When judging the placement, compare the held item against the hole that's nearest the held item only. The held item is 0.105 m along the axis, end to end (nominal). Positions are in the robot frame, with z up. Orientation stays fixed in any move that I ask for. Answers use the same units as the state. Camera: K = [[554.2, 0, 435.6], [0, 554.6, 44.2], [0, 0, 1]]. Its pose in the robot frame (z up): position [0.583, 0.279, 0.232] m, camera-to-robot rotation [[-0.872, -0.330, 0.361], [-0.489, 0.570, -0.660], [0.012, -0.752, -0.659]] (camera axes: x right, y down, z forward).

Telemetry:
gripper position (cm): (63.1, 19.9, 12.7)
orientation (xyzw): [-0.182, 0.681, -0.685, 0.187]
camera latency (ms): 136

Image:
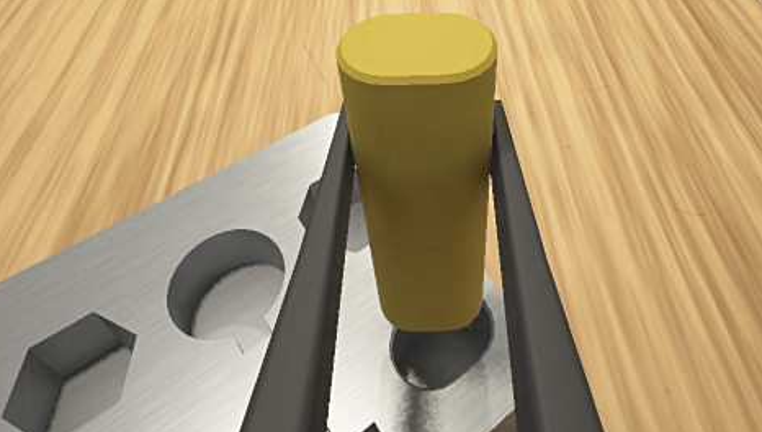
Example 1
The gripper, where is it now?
(63.1, 19.9, 12.7)
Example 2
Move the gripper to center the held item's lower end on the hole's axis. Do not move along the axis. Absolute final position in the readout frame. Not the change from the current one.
(62.5, 20.2, 12.7)
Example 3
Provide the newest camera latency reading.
136 ms
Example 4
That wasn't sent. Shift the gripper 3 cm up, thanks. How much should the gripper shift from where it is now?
(0.0, 0.0, 3.0)
